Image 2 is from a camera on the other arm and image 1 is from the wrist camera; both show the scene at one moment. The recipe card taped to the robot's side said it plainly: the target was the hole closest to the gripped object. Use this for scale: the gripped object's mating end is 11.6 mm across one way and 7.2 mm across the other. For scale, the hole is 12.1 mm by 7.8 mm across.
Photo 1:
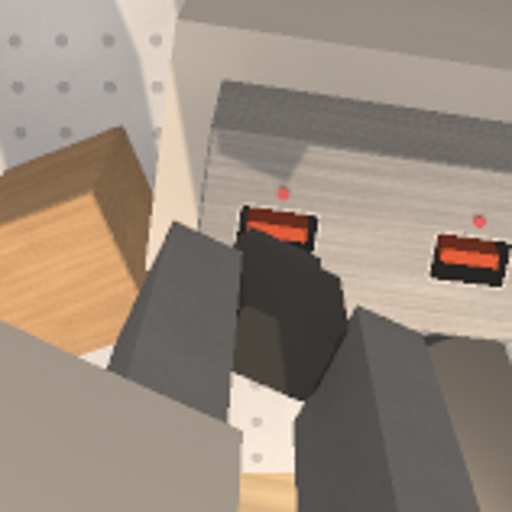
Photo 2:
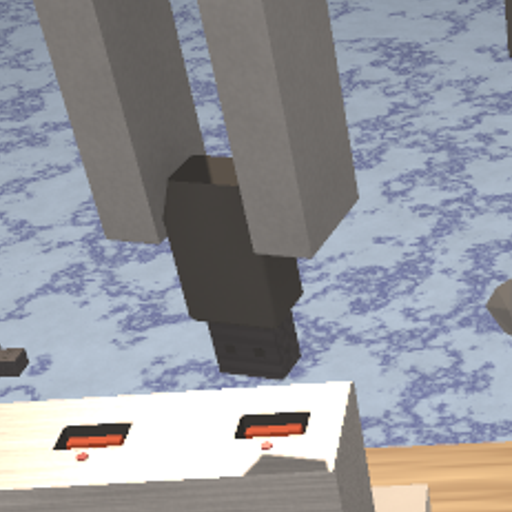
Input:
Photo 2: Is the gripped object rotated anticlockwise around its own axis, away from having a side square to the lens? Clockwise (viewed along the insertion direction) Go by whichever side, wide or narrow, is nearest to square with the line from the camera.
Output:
No
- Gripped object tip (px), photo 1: (274, 262)
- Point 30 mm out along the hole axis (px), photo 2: (238, 260)
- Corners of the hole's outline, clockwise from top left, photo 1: (241, 204), (319, 216), (311, 262), (234, 251)

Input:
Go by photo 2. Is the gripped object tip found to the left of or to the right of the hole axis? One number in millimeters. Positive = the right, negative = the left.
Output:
0
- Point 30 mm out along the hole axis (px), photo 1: (274, 320)
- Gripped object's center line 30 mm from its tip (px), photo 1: (275, 340)
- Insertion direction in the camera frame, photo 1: [-0.01, -0.28, 0.96]
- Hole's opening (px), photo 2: (272, 425)

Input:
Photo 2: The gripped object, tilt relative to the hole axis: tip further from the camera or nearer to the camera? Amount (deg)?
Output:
Further, 5 degrees

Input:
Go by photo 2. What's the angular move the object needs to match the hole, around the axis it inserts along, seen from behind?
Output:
17 degrees counterclockwise

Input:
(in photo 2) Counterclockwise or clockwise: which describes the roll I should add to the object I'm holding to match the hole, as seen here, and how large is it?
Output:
Counterclockwise, 17°.
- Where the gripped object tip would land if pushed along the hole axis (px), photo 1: (275, 232)
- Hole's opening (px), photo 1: (276, 234)
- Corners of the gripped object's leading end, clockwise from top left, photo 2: (238, 348), (302, 356), (284, 381), (219, 373)
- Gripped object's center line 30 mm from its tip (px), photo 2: (221, 197)
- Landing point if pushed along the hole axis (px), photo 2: (273, 425)
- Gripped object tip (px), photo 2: (261, 365)
